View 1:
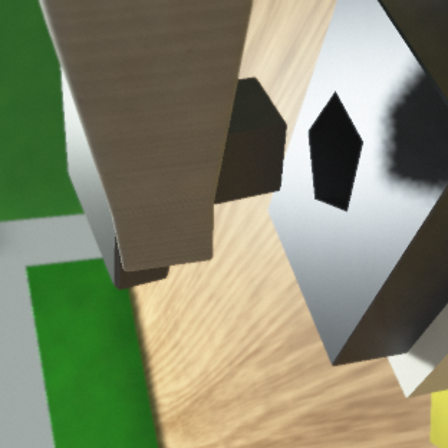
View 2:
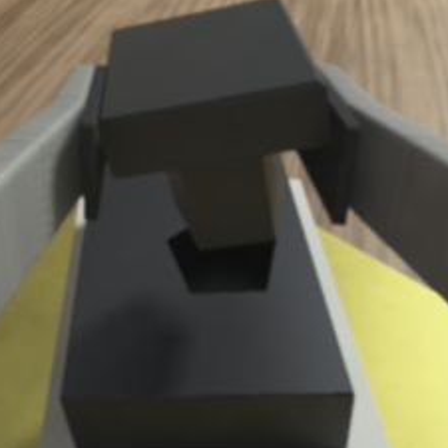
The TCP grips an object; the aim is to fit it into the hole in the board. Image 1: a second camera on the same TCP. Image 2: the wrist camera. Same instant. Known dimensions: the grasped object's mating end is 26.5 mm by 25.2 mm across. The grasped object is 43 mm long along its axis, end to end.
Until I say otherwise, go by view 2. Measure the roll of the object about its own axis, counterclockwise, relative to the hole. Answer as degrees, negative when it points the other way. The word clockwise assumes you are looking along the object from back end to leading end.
0
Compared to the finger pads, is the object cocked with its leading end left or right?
Right
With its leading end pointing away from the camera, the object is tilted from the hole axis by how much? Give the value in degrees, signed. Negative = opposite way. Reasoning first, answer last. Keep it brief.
If it were straight, the object would be seen about 45° from end-on
It's seen about 46° from end-on
Its back end leans 46 - 45 = 1° farther from the camera, so its leading end points closer to the camera
Final answer: -1
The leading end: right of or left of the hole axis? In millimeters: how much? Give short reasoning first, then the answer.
Leading end at [231, 211], hole at [222, 251]
Gap along the axis ≈ 19.6 mm
Pushed straight in, it lands at [233, 268]
Its miss has a component of 10.1 px right
Scale that way ≈ 3.98 px/mm
Offset = 10.1 / 3.98 = 2.5 mm
Final answer: 2.5 mm right
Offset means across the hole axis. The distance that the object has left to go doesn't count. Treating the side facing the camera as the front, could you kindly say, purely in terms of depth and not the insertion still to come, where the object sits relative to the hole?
In front of it
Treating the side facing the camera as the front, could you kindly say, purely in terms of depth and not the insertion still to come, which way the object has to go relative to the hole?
Toward the back
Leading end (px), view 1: [263, 138]
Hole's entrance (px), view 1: [332, 155]
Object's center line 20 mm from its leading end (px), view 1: [186, 152]
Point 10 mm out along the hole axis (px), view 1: [296, 158]
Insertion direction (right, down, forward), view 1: [0.95, -0.15, 0.28]
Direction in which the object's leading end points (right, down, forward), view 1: [0.91, -0.26, 0.31]
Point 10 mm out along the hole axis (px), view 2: [221, 224]
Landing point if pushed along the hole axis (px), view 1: [336, 133]
